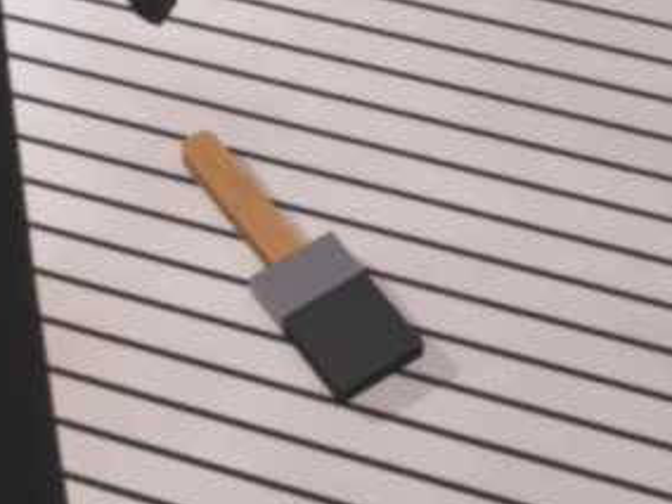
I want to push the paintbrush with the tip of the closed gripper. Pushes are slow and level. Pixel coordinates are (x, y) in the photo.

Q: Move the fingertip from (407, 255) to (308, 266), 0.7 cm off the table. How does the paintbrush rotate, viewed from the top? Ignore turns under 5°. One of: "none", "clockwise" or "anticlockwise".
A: none
